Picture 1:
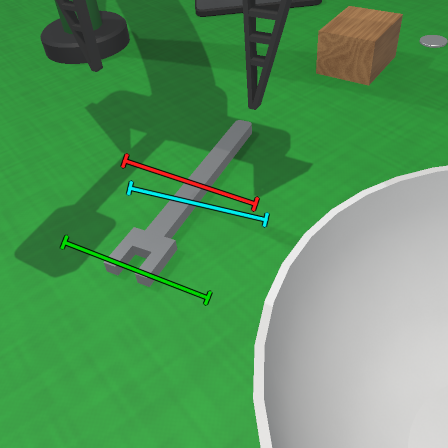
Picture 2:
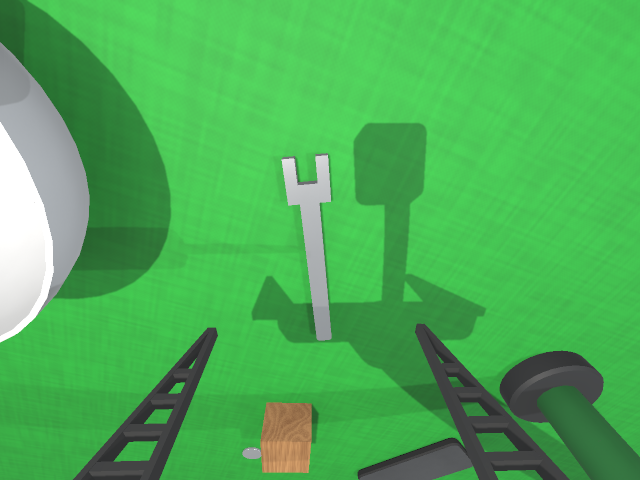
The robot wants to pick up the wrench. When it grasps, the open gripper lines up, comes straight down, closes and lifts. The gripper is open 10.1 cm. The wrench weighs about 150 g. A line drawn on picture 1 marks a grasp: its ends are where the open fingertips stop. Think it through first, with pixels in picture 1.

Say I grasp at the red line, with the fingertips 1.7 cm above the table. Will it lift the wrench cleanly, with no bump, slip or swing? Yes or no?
Open fingertips: [124, 160] and [255, 204]
Way in: clear.
Between the pads: nothing. They close 0.9 cm short of it.
Answer: No
